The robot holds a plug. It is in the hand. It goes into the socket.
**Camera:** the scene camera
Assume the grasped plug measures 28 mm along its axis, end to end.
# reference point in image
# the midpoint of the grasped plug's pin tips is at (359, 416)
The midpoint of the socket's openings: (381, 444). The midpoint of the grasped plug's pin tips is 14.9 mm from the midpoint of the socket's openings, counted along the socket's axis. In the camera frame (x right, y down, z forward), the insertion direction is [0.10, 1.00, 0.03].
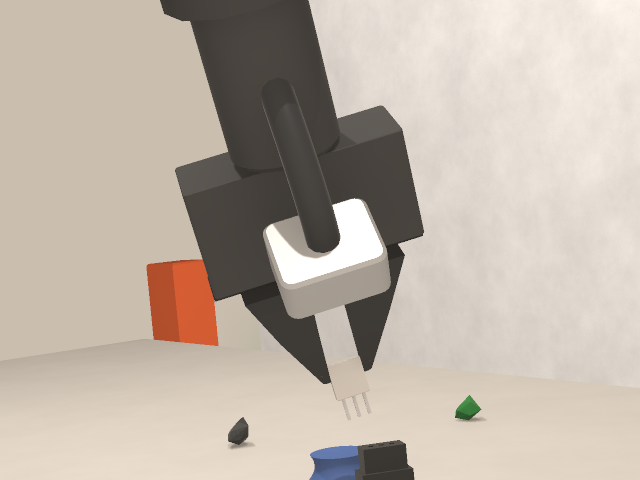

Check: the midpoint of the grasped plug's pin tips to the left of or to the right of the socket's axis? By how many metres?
Left, 0.0090 m
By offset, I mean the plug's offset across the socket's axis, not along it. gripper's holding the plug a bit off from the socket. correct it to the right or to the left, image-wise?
to the right
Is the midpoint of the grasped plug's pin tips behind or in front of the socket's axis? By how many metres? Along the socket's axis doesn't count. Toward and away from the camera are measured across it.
Unclear from this view: probably between 0.0110 m in front and 0.0000 m. I'd look again from closer, or from another side.
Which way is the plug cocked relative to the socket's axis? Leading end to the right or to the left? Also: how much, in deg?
Right, 12°
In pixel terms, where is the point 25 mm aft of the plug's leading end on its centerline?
(344, 366)
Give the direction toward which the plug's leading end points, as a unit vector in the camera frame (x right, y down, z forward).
[0.30, 0.95, 0.04]
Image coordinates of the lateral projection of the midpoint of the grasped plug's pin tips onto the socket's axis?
(378, 413)
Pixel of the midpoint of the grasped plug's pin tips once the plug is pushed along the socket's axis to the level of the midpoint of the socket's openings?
(362, 447)
